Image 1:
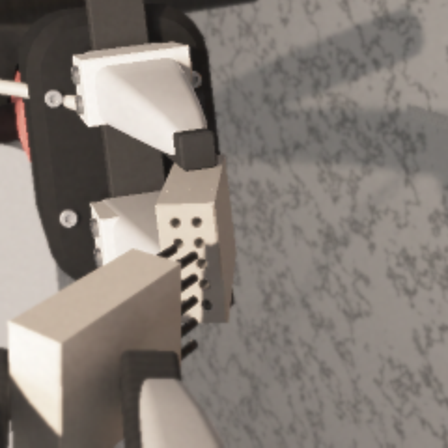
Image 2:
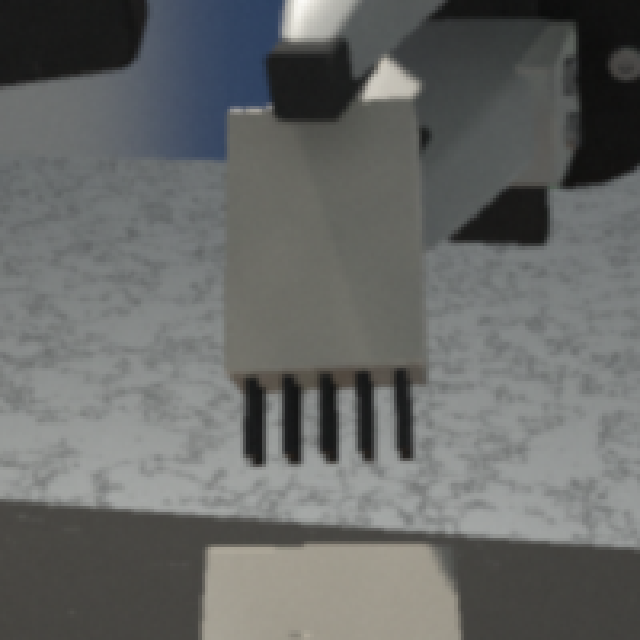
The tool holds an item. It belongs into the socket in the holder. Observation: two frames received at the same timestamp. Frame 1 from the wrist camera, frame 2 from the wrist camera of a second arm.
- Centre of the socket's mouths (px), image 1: (191, 264)
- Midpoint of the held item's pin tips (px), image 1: (184, 296)
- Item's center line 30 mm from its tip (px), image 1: (59, 388)
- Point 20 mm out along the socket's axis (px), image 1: (178, 317)
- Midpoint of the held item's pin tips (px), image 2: (329, 458)
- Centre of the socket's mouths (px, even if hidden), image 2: (329, 576)
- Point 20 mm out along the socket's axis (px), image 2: (327, 395)
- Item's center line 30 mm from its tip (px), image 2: (325, 163)
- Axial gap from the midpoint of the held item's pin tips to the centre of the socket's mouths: 12.6 mm
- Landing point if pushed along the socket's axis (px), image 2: (330, 576)
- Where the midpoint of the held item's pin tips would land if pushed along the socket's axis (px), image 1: (191, 264)
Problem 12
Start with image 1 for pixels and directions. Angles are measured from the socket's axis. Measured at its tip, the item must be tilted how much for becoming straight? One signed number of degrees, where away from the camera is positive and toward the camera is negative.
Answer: +8.7°
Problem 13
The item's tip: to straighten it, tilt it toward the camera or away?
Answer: Away, by 8.7°.
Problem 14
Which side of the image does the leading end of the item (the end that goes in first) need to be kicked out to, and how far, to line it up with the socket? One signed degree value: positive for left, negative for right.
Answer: 23.1°
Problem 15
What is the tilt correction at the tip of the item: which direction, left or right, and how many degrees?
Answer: Left, 23.1°
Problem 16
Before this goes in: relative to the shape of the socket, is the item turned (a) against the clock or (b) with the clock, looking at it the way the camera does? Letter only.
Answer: b
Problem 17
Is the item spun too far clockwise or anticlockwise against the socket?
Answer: clockwise
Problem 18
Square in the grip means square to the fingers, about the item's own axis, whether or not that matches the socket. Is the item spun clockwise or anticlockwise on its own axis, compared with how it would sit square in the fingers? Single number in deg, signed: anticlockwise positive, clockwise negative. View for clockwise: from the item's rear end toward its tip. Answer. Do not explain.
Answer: 1.1
